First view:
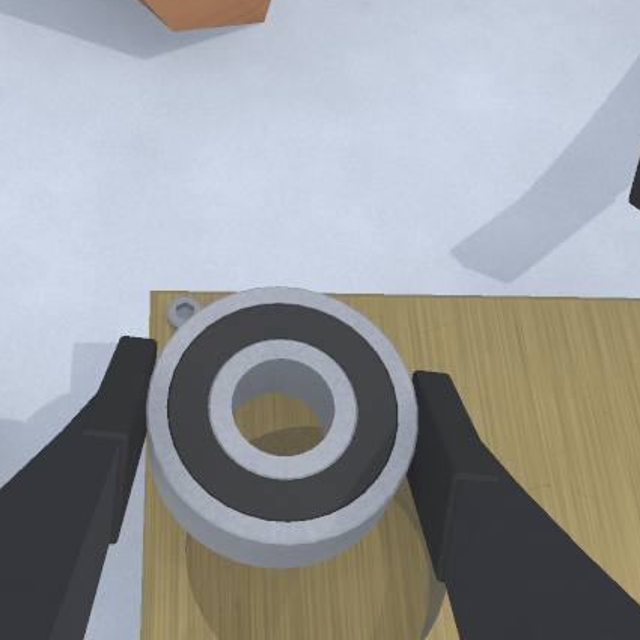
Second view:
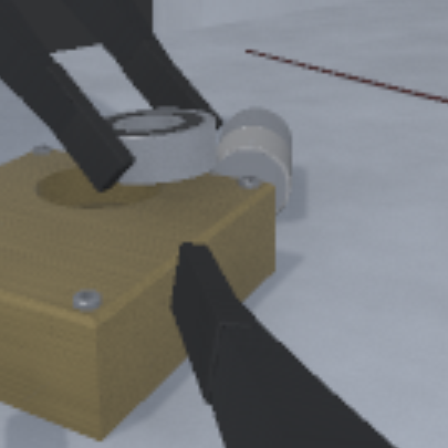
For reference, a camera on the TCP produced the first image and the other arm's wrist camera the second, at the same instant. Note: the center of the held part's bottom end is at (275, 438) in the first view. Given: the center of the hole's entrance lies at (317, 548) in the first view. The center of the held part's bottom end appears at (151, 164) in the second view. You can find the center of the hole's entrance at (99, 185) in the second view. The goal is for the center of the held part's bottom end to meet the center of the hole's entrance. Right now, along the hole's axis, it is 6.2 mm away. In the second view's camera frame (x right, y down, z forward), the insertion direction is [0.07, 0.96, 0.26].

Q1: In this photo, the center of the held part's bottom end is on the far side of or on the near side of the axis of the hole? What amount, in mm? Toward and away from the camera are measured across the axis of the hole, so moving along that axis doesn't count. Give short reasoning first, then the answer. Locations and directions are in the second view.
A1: The second view: leading end at (151, 164), hole at (99, 185)
The first view: leading end at (275, 438), hole at (317, 548)
Let g be the gap along the axis, d the offset away from the second view's camera, and s the offset to the right in the second view
s ≈ 14.6 mm
In the second view it looks 5.0 mm out along the axis: 0.94 g + 0.33 d - 0.01 s = 5.0
In the first view it looks 11.3 mm out along the axis: 0.33 g - 0.79 d + 0.51 s = 11.3
Solving: g = 6.3 mm, d = -2.3 mm
Answer: 2.3 mm to the near side
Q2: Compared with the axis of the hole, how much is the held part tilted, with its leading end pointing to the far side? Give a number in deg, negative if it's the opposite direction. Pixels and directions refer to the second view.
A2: -3
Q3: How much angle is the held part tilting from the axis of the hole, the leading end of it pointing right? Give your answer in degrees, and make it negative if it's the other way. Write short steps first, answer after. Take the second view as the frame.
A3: Leading end at (151, 164)
10 mm back along its center line: (148, 129)
If it were straight, that would be at (150, 129)
The difference has a component of 1.4 px left
At about 3.7 px/mm, that's 1.4 / 3.7 = 0.4 mm
Its top leans asin(0.4 / 10) = 2° that way, so its leading end points right
Answer: 2
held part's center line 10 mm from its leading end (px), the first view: (281, 412)
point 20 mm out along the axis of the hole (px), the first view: (338, 496)
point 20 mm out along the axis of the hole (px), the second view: (96, 116)
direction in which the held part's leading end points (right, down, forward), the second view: [0.10, 0.97, 0.21]
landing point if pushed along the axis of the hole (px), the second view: (151, 186)
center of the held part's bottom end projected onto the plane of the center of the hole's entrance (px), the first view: (271, 455)
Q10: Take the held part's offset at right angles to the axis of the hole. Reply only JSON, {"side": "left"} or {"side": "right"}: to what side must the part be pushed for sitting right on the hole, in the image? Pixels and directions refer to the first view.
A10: {"side": "right"}
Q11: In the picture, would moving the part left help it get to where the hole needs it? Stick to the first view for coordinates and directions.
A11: No
